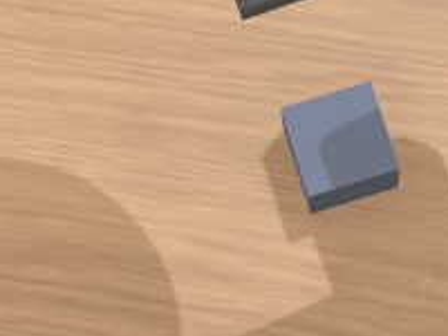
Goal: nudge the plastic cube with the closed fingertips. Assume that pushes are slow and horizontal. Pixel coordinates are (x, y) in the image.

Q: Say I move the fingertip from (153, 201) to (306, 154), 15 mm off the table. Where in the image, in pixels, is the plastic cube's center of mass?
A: (340, 148)

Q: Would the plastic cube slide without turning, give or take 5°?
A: Yes
